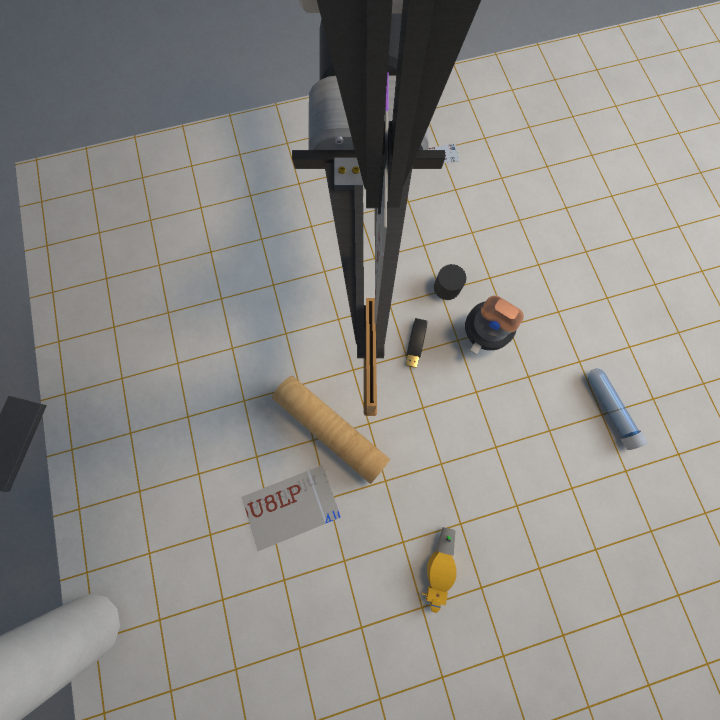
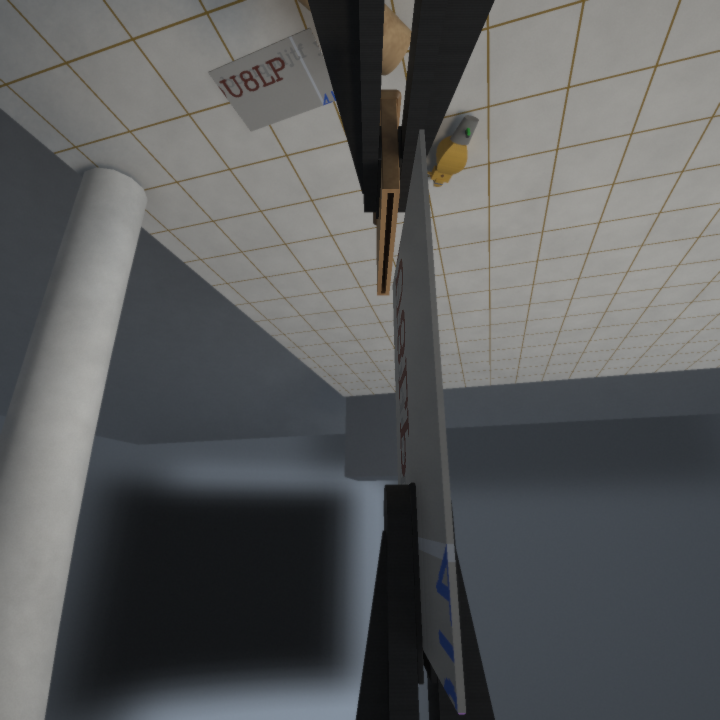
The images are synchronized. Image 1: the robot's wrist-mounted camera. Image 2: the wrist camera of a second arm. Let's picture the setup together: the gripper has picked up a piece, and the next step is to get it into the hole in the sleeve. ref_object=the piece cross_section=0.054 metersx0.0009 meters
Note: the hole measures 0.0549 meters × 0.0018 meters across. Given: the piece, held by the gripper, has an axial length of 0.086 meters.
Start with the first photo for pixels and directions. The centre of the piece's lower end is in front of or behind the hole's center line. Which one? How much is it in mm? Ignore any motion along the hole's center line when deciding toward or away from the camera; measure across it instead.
35.7 mm behind
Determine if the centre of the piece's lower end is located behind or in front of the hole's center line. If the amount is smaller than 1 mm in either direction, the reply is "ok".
behind
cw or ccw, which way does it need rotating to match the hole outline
ccw
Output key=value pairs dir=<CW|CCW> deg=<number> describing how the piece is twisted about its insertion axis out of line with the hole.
dir=CW deg=1.8
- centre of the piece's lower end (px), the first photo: [376, 272]
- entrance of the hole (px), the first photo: [371, 350]
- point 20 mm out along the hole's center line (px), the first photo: [372, 339]
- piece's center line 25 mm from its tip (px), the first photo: [378, 247]
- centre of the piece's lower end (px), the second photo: [404, 226]
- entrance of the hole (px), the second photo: [386, 252]
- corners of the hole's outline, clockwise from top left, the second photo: [387, 194], [394, 194], [385, 292], [381, 292]
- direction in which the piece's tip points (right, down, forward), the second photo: [0.00, -0.93, 0.37]
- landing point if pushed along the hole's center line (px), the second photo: [402, 169]
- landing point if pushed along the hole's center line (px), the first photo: [375, 286]
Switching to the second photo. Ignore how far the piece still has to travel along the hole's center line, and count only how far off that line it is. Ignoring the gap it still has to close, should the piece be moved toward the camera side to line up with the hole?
No
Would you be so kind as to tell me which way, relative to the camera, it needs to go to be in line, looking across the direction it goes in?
Away from the camera
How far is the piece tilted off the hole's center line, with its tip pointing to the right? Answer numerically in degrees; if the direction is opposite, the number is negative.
0.0
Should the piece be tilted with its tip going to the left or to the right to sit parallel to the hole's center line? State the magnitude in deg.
0.0°
